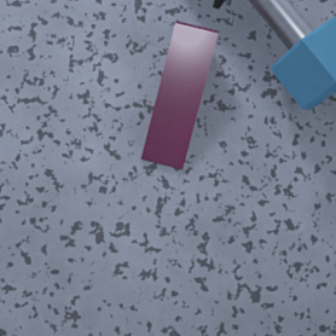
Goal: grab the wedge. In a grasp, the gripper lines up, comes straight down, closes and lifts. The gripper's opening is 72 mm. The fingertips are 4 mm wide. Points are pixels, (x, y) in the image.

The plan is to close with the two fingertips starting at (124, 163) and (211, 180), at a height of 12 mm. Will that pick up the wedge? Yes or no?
No
